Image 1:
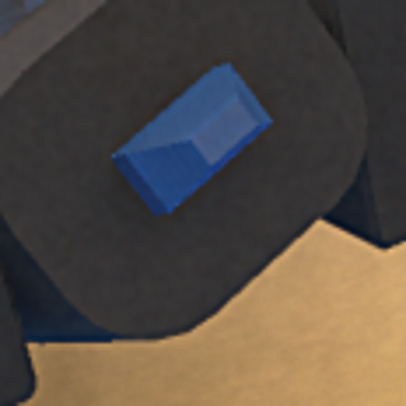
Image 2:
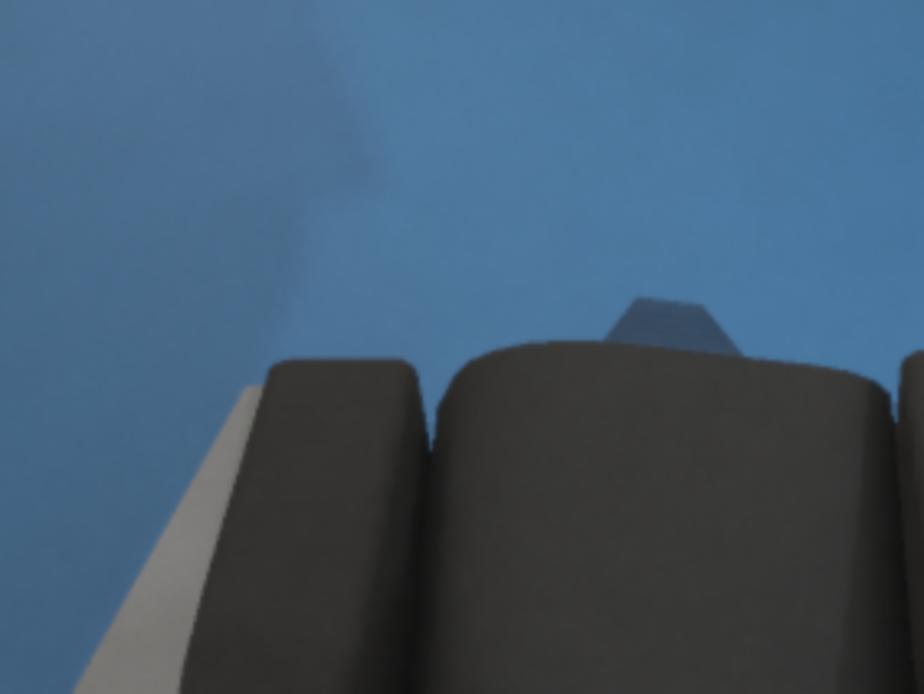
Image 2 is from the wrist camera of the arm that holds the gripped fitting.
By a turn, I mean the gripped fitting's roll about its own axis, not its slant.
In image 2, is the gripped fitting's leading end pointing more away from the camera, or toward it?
away
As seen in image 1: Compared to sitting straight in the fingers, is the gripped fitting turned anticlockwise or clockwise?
anticlockwise
